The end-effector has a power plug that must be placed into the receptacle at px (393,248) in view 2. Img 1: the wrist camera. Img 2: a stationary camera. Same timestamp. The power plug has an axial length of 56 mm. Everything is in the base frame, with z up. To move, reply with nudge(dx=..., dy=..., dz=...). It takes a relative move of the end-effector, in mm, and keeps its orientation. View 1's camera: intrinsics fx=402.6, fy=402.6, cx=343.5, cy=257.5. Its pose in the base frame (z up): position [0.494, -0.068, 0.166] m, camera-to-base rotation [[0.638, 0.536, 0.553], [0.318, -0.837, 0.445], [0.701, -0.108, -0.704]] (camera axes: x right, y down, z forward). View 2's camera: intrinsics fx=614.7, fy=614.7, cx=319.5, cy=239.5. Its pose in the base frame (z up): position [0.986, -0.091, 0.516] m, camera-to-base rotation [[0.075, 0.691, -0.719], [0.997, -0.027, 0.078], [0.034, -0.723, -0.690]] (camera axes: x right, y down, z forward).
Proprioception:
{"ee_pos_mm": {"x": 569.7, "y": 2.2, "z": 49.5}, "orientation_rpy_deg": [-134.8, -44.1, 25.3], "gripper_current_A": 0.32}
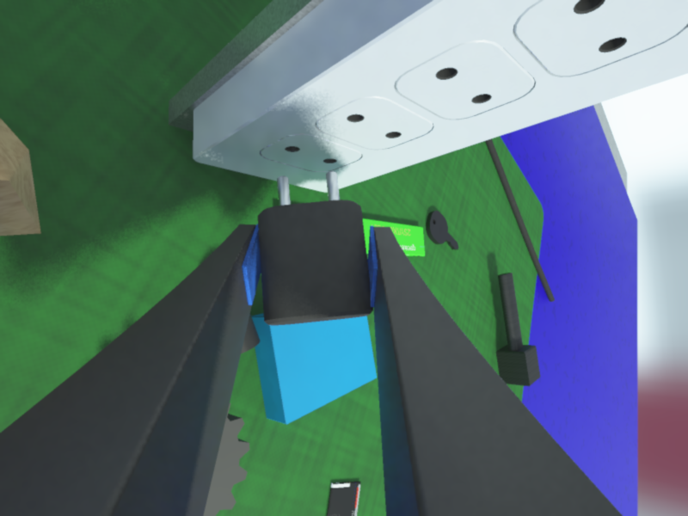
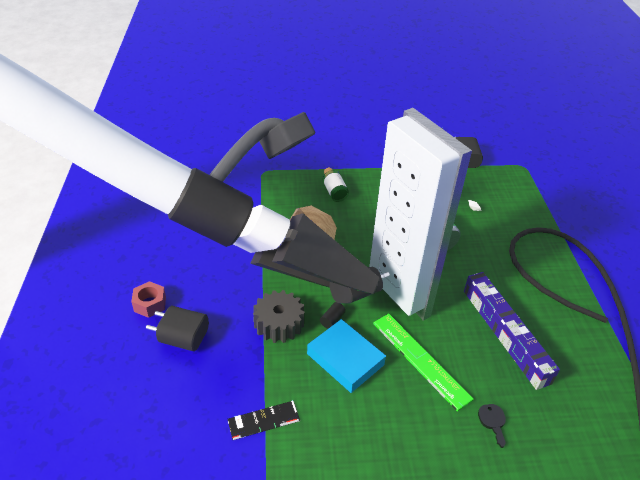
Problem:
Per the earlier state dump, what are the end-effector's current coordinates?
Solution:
{"x": 569.7, "y": 2.2, "z": 49.5}
